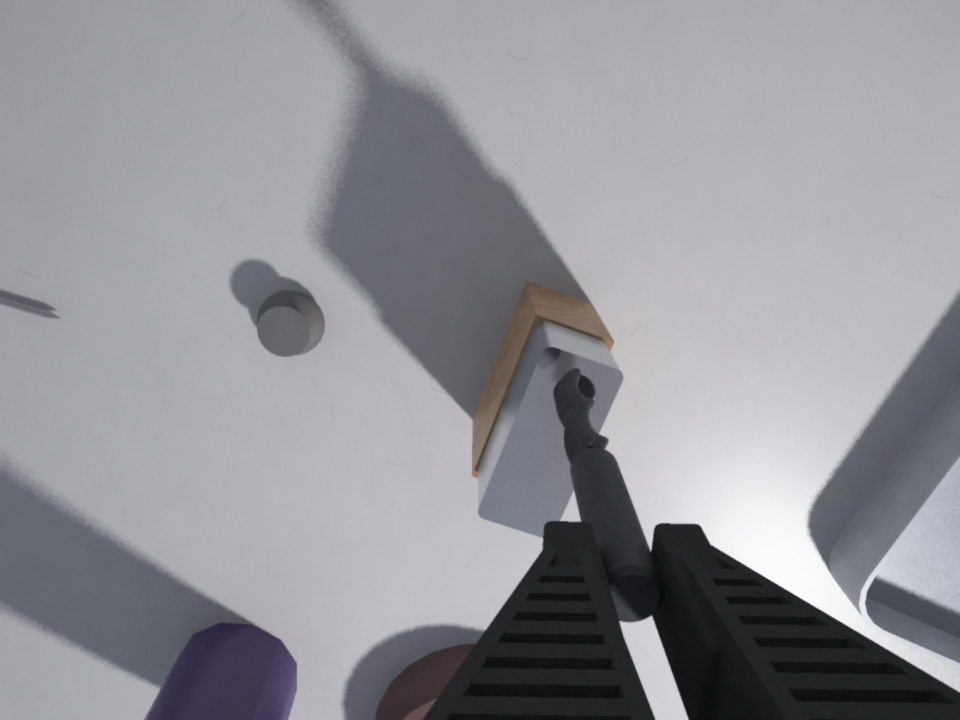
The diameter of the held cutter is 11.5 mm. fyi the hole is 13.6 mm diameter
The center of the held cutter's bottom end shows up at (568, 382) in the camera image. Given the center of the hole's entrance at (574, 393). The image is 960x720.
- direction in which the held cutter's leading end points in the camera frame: [0.03, -0.28, 0.96]
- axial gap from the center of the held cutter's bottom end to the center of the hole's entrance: 7 mm
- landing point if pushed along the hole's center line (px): (566, 375)
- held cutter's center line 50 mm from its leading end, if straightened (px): (590, 449)
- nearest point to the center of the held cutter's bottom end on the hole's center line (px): (576, 401)
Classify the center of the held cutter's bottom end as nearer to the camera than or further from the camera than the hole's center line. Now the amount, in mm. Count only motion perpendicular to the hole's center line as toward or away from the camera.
nearer, 7 mm
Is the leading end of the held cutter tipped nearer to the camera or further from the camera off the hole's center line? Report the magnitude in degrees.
further, 2°
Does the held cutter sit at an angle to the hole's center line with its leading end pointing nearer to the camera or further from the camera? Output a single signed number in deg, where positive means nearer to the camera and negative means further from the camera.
-2
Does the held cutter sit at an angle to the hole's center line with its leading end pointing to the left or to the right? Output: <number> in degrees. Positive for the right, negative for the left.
+1
